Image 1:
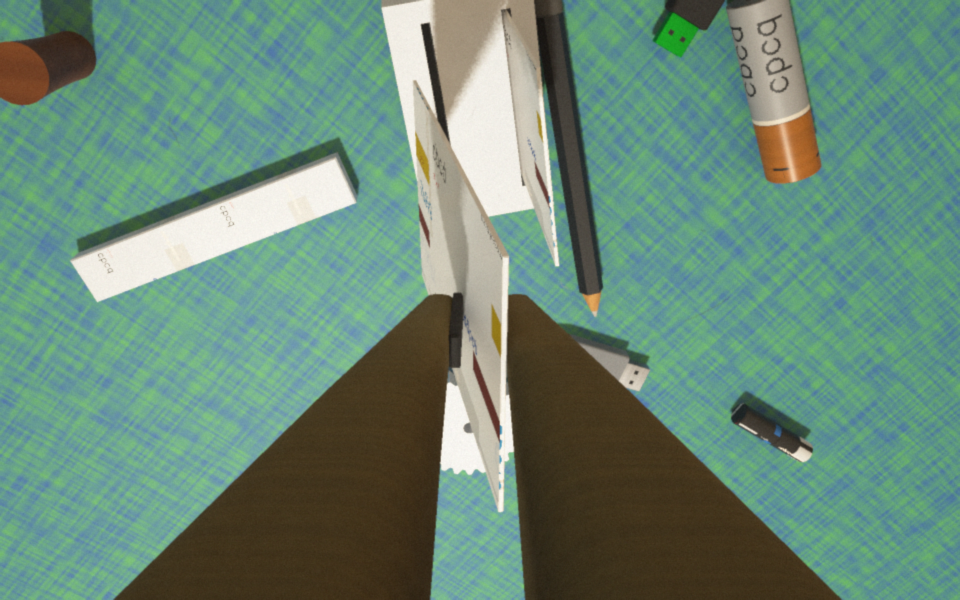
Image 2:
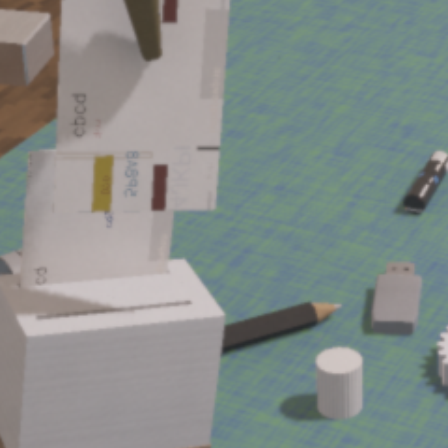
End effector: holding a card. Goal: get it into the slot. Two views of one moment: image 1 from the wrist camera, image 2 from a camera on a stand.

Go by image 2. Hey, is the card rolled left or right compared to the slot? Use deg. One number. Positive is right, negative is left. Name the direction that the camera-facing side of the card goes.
-8
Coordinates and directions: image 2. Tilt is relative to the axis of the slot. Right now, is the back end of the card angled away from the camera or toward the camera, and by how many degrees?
Away from the camera, 6 degrees
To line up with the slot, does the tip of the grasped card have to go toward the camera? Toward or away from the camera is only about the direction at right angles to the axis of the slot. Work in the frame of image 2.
no
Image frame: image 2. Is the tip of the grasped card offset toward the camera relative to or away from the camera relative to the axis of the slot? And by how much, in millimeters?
toward, 8 mm
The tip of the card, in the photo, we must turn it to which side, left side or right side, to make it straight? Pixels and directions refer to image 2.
left
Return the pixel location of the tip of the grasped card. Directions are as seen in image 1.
(419, 184)
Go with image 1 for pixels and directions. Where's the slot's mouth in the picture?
(441, 116)
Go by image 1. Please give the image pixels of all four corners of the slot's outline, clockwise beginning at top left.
(420, 23), (429, 22), (460, 197), (451, 199)
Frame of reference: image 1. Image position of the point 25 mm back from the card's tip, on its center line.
(436, 229)
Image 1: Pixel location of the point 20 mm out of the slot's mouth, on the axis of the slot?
(446, 142)
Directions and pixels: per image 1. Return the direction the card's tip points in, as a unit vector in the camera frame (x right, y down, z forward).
[-0.22, -0.53, 0.82]
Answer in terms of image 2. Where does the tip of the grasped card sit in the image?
(135, 211)
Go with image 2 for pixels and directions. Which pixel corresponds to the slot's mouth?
(115, 310)
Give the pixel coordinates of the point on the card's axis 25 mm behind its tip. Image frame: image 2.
(139, 140)
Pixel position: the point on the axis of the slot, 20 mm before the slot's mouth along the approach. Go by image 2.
(120, 259)
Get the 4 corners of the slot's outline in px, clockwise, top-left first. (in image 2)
(34, 316), (190, 300), (192, 304), (36, 320)
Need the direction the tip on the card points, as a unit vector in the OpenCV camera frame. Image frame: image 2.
[-0.11, 0.94, 0.32]
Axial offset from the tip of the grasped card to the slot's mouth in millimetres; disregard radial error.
43 mm
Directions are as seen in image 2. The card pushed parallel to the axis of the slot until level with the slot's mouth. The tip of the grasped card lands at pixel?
(124, 322)
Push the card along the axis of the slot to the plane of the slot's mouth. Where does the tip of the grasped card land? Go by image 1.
(412, 123)
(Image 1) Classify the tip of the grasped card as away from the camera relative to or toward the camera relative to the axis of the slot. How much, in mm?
away, 1 mm
